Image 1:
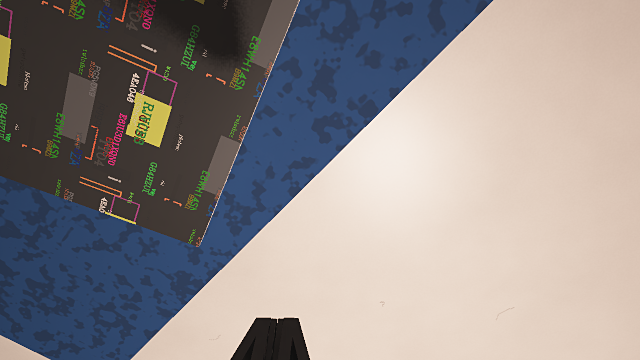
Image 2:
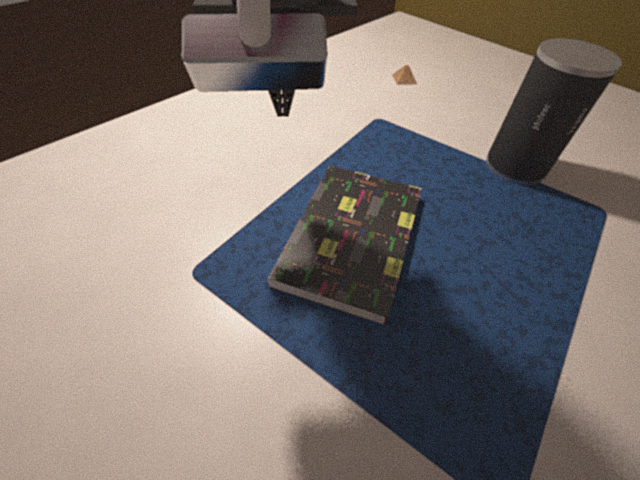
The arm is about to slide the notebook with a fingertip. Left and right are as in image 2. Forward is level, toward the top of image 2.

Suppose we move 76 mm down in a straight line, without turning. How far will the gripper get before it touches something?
All the way
